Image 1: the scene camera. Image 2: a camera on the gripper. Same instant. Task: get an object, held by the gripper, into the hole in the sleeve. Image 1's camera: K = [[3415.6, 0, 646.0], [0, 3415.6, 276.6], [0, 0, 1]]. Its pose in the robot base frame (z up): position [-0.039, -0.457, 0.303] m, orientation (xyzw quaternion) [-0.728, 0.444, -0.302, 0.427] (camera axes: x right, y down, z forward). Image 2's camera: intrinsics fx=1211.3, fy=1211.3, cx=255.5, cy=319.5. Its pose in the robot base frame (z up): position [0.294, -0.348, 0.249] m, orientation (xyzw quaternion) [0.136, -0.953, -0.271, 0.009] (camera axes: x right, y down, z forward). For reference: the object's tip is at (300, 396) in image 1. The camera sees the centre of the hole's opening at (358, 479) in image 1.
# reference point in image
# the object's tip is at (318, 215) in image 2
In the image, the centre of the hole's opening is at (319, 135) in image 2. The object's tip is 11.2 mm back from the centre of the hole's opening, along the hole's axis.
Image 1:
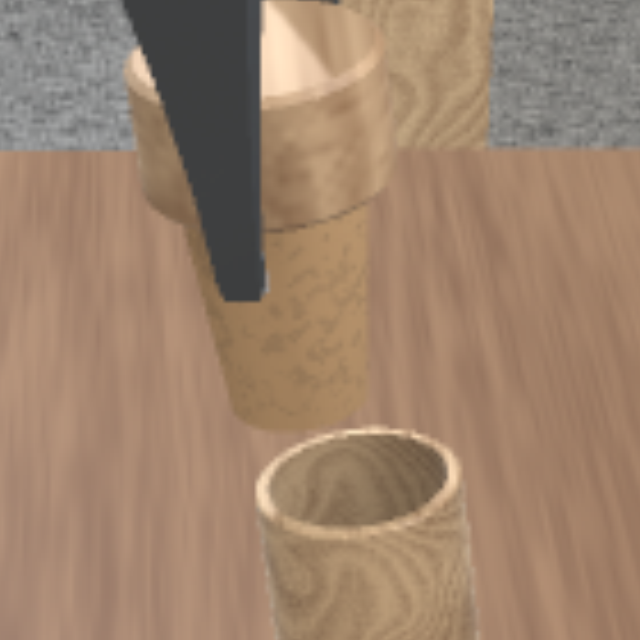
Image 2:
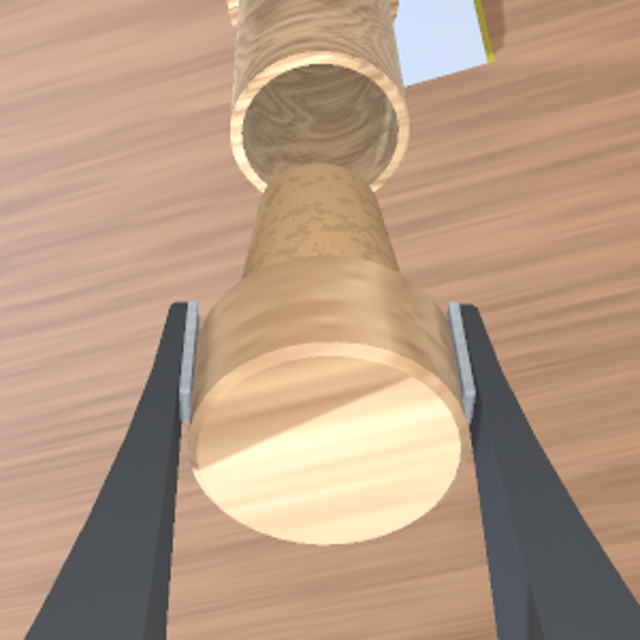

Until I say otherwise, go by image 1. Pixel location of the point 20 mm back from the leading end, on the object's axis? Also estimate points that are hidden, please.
(280, 250)

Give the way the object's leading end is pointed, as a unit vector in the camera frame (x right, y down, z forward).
[0.07, 0.88, 0.47]

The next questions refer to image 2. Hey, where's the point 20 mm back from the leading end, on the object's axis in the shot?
(321, 306)

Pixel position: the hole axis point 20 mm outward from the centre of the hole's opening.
(323, 214)

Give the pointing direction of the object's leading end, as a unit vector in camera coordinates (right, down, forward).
[0.02, -0.62, 0.78]

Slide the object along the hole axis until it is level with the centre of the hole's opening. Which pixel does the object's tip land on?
(316, 172)

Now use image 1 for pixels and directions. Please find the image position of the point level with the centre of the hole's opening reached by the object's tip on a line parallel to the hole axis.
(310, 476)

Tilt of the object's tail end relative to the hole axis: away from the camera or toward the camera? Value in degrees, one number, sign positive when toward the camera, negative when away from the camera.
0

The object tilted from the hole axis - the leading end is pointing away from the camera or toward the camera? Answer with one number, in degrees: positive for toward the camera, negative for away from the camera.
0

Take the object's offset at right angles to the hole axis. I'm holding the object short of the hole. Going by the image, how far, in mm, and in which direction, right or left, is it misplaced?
5.6 mm, left

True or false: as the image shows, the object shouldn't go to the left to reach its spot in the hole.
True

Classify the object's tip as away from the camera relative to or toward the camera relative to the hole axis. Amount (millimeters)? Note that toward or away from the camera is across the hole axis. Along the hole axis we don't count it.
2.2 mm away

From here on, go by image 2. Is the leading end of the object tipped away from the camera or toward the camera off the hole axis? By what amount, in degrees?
0 degrees

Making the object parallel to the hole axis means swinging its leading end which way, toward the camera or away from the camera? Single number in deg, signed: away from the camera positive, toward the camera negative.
0
